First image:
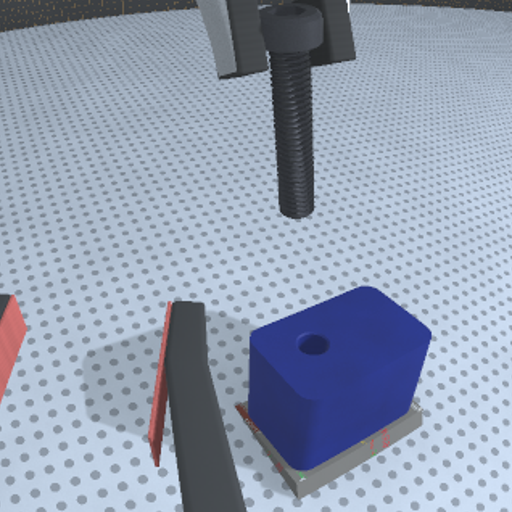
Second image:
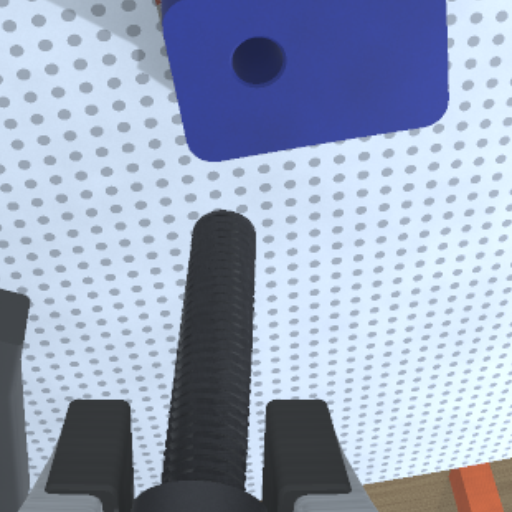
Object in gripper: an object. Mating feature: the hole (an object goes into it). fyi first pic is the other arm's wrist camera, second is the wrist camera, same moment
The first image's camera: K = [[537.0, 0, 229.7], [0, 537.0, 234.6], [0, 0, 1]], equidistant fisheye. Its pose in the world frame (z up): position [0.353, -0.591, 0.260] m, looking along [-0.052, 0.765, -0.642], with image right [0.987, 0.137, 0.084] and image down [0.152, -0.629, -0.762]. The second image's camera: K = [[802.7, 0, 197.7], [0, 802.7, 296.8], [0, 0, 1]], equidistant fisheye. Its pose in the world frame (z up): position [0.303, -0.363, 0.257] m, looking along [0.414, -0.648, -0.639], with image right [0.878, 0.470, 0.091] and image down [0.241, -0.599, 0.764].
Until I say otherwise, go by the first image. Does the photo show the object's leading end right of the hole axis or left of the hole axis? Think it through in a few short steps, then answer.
Tip at (296, 208), hole at (312, 343)
Gap along the axis ≈ 68.2 mm
Pushed straight in, it lands at (285, 359)
Its miss has a component of 25.2 px left
Scale that way ≈ 2.44 px/mm
Offset = 25.2 / 2.44 = 10.3 mm
Answer: left

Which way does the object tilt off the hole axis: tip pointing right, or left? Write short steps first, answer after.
Tip at (296, 208)
50 mm back along its center line: (290, 66)
If it were straight, that would be at (304, 58)
The difference has a component of 12.1 px left
At about 3.49 px/mm, that's 12.1 / 3.49 = 3.5 mm
Its tail end leans asin(3.5 / 50) = 4° that way, so its tip points right
Answer: right

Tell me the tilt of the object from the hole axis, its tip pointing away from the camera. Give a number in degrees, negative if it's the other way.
9

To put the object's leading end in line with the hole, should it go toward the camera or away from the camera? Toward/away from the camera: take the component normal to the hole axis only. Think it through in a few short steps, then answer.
The first image: tip at (296, 208), hole at (312, 343)
The second image: tip at (224, 233), hole at (257, 62)
Let g be the gap along the axis, d the offset away from the first image's camera, and s the offset to the right in the first image
s ≈ -10.3 mm
In the first image it looks 43.0 mm out along the axis: 0.74 g + 0.67 d + 0.02 s = 43.0
In the second image it looks 27.7 mm out along the axis: 0.41 g - 0.61 d + 0.68 s = 27.7
Solving: g = 68.3 mm, d = -11.0 mm
Answer: away
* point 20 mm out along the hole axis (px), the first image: (317, 306)
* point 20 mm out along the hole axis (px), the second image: (268, 95)
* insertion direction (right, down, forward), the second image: [-0.06, -0.64, 0.77]
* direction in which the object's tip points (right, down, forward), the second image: [0.08, -0.71, 0.70]
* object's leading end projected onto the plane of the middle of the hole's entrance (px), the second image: (200, 78)

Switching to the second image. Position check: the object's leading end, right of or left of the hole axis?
left

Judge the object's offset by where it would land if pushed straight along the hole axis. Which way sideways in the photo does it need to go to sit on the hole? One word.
right

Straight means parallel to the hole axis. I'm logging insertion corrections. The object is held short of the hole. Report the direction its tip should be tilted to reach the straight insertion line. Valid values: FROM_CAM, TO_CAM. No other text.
FROM_CAM
